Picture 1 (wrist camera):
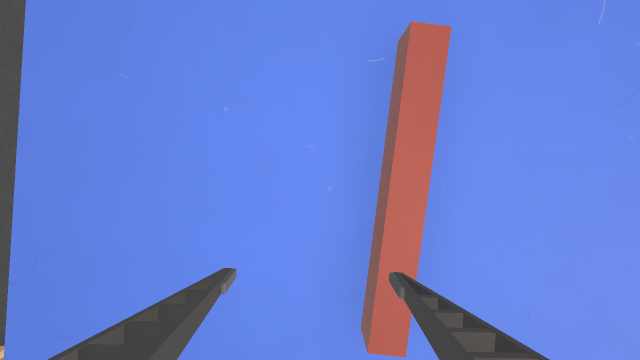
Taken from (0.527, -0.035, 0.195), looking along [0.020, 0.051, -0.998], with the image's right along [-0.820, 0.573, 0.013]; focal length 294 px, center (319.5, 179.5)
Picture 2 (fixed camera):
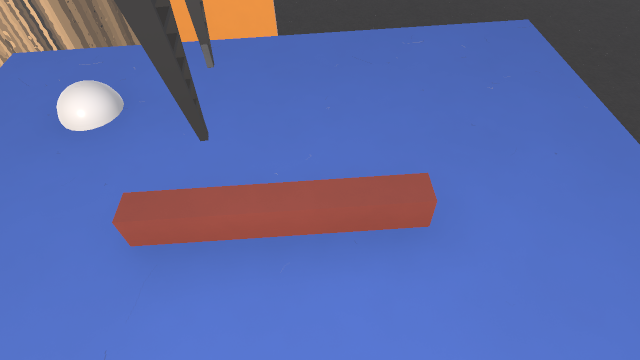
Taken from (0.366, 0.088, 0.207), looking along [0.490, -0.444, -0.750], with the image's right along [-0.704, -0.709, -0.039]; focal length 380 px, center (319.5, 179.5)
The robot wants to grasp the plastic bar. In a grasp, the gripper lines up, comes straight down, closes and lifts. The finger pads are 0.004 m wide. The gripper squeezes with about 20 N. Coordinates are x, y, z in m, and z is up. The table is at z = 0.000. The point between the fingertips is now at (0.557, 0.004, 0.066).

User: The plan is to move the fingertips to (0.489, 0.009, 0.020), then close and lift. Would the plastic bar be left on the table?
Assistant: No
